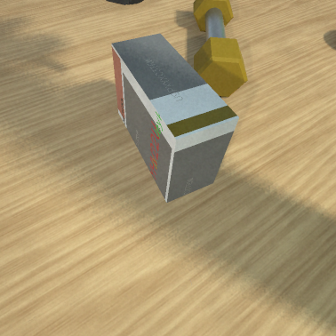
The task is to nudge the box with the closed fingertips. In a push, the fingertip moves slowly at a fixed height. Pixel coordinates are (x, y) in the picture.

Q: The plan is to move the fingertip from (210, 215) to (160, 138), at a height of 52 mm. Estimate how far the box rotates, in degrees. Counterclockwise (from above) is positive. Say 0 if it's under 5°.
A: -11
